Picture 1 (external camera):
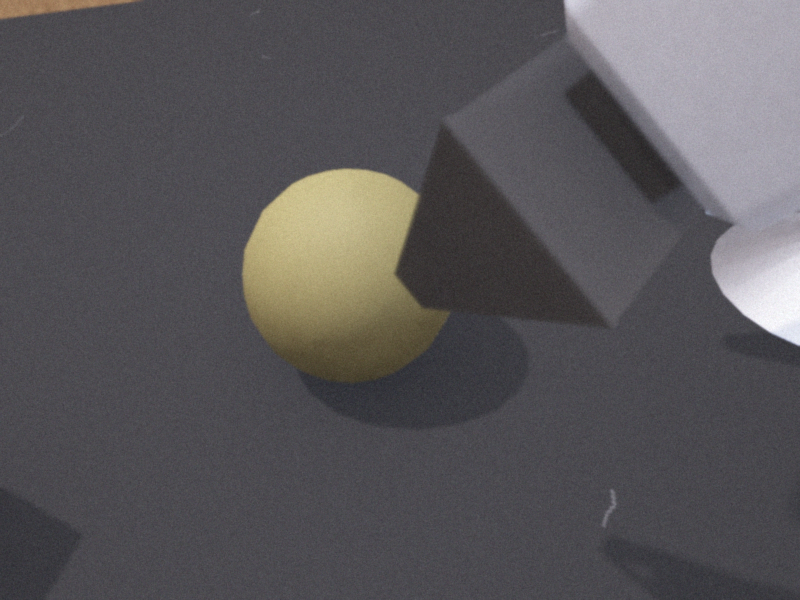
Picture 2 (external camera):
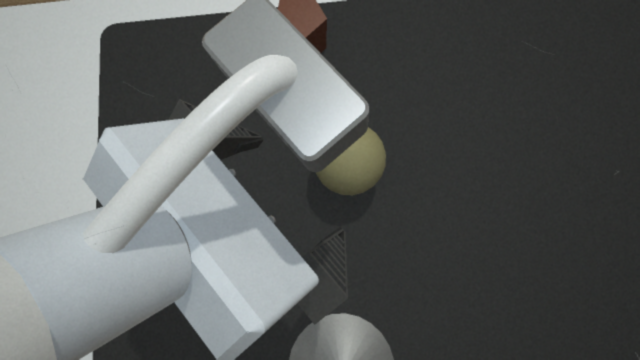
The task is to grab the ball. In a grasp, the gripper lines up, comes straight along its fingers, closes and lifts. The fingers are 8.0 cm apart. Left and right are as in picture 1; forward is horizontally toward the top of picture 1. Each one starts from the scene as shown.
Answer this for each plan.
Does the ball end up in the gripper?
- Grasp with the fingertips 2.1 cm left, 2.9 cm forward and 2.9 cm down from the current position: No.
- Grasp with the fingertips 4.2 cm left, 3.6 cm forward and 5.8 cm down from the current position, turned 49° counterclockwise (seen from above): Yes.
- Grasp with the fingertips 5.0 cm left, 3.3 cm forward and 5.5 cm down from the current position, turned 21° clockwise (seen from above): Yes.
